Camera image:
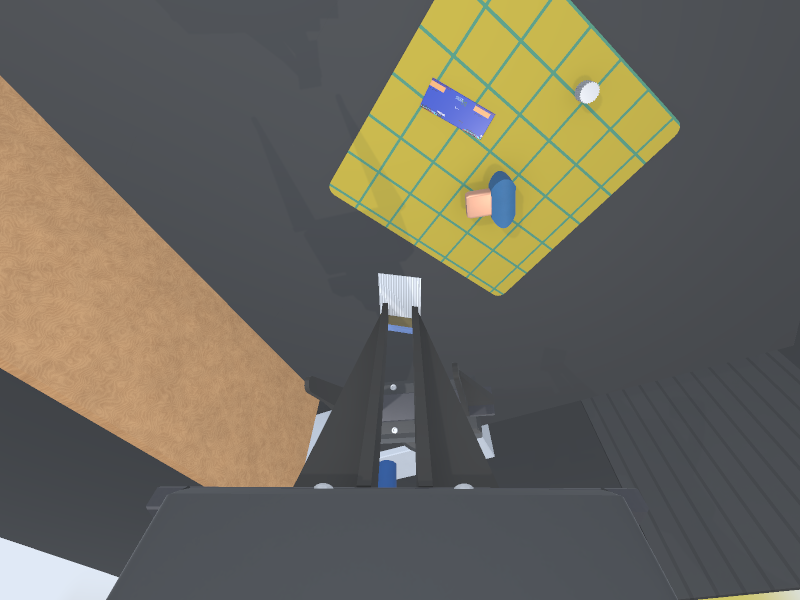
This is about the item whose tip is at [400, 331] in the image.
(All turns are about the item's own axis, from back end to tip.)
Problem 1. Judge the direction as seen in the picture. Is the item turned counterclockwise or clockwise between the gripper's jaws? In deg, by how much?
Clockwise, 15°
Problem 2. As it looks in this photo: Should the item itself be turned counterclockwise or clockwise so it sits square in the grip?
Counterclockwise
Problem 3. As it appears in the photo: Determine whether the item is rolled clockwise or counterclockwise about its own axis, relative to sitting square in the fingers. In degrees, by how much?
Clockwise, 15°
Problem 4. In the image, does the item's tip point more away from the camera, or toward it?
Away
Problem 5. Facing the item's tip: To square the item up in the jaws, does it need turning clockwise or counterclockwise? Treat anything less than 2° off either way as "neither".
Clockwise
